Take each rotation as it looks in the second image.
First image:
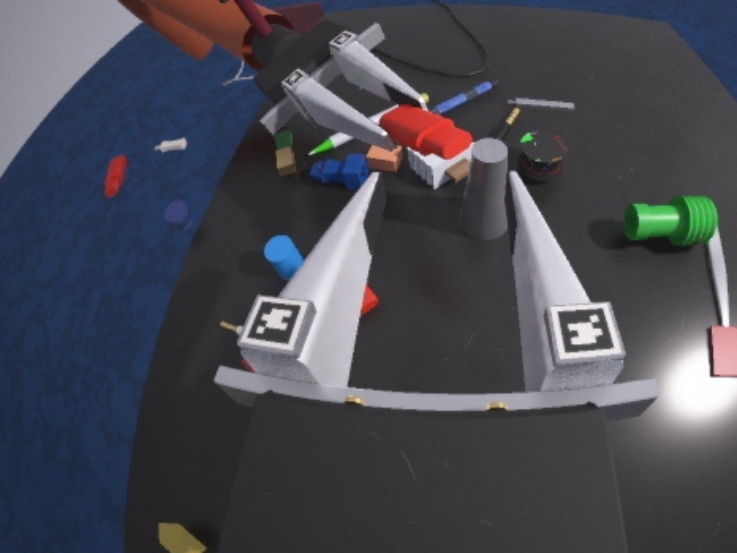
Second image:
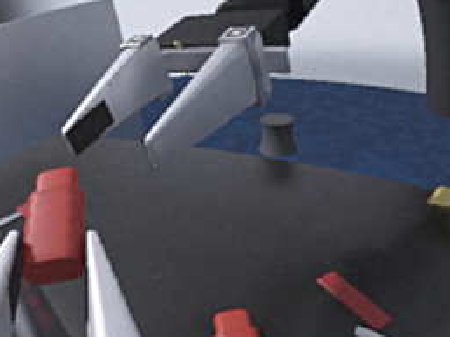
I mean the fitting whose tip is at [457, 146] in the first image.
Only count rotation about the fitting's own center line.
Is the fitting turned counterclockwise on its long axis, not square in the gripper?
yes
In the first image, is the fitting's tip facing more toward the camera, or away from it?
toward
